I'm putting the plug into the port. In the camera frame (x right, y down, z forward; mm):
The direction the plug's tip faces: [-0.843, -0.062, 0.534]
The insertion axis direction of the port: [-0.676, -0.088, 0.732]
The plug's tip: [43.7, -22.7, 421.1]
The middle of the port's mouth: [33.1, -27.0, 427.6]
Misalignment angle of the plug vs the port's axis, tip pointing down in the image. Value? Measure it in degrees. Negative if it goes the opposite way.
1
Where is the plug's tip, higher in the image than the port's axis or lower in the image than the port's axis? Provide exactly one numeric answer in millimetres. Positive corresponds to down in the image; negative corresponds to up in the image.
3.2
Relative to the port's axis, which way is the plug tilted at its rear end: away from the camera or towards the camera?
away
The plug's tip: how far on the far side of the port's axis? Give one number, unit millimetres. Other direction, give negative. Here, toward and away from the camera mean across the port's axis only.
3.4
